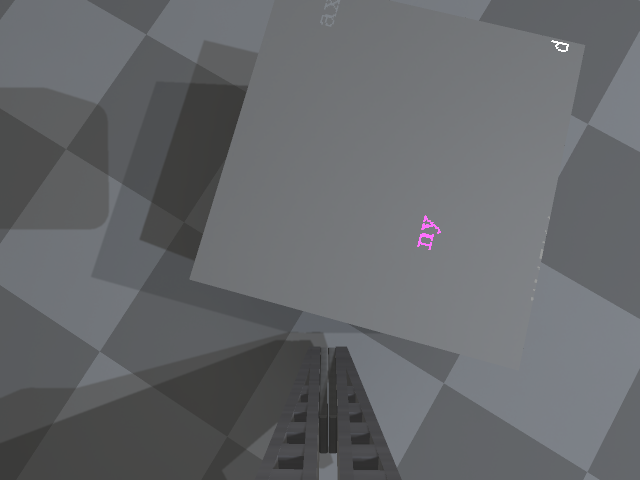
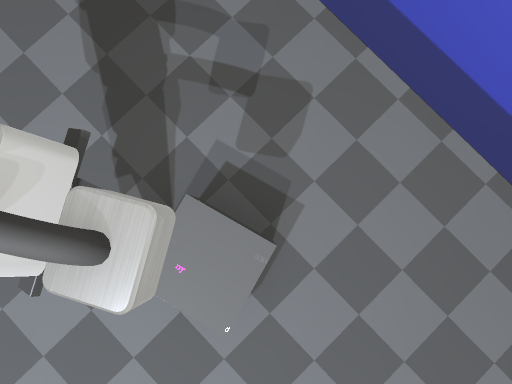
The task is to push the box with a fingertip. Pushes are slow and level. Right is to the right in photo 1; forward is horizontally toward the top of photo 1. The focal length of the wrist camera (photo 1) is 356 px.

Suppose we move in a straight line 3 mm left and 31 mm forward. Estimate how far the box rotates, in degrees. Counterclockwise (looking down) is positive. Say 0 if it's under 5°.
-9

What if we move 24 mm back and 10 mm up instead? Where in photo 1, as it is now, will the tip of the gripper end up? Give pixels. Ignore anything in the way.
(328, 453)

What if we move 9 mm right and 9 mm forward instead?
(354, 336)
